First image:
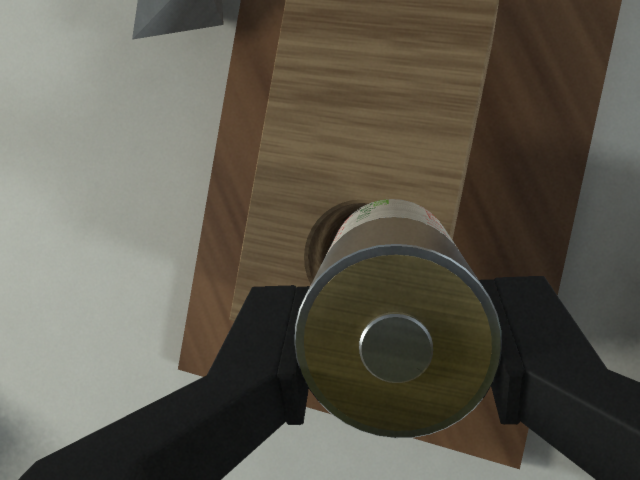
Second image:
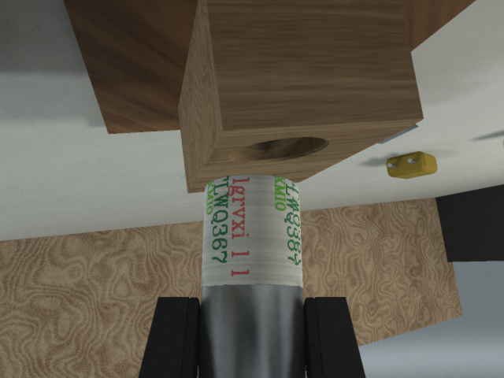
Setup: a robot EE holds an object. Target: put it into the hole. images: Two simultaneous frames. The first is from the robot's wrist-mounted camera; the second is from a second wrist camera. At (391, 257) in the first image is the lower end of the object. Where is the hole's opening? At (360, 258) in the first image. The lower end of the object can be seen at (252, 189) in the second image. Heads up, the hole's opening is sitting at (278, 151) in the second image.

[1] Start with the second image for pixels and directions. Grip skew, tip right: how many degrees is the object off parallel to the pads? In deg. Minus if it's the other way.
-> 0.0

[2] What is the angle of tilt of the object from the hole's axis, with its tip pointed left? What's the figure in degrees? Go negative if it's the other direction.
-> -6.9

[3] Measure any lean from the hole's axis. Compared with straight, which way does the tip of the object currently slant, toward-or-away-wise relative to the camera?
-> Away from the camera
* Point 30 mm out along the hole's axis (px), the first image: (329, 266)
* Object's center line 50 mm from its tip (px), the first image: (395, 345)
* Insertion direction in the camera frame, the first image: [0.26, -0.02, 0.96]
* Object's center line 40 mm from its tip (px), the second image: (252, 342)
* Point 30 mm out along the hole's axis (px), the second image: (294, 259)
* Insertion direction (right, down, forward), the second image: [-0.13, -0.98, 0.13]
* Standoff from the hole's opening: 9.5 mm
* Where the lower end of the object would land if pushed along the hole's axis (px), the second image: (247, 155)
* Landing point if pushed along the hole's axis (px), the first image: (396, 256)
